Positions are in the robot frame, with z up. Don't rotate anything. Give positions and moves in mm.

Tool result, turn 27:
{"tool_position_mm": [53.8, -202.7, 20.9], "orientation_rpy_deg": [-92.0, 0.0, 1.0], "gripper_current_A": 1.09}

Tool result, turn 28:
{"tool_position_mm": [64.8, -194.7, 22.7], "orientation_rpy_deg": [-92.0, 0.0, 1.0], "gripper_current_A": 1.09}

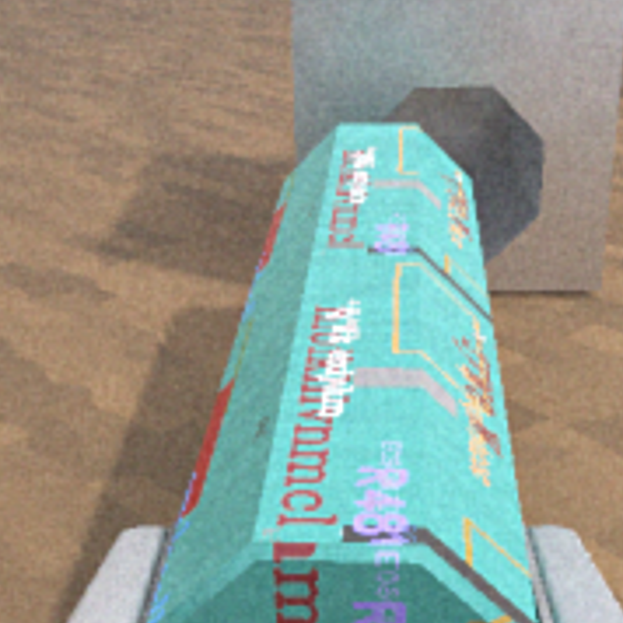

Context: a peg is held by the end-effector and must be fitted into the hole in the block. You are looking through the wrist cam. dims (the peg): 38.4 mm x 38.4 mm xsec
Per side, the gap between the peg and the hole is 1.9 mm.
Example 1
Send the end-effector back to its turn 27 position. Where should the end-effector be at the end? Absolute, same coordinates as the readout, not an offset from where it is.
[53.8, -202.7, 20.9]
